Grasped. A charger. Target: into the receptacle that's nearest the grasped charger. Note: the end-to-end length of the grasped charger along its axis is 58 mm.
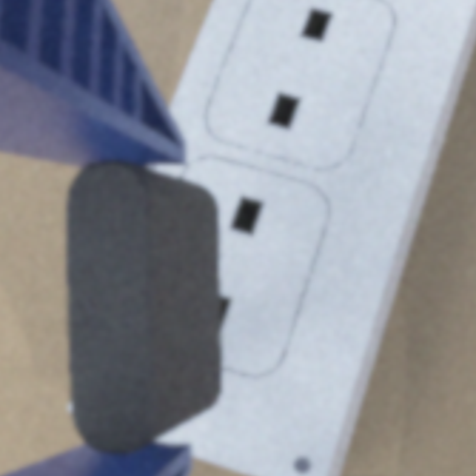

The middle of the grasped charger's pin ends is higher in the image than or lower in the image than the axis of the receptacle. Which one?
lower

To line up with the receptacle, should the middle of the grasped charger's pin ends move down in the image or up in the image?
up

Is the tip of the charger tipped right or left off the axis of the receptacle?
right

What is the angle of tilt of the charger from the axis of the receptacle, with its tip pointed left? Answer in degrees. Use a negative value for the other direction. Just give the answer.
-3

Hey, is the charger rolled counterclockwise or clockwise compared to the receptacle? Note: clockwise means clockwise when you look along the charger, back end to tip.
counterclockwise

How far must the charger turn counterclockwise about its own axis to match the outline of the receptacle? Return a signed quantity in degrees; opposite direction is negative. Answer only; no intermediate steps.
-17

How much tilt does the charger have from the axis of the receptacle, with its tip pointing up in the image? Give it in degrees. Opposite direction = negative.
10

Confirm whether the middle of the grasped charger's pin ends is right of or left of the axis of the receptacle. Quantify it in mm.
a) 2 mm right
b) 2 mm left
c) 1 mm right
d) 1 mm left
b

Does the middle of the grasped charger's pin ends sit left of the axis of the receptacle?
yes

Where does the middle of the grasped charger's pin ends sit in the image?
(213, 295)

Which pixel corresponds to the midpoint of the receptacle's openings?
(230, 263)

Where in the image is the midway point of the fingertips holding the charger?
(136, 305)

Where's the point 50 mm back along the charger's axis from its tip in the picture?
(125, 306)

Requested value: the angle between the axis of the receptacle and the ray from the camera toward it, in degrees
15°

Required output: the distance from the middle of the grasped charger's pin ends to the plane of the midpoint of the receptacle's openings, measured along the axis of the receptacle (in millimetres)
6 mm

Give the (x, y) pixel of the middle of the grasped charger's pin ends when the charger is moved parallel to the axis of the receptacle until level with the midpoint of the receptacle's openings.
(219, 298)
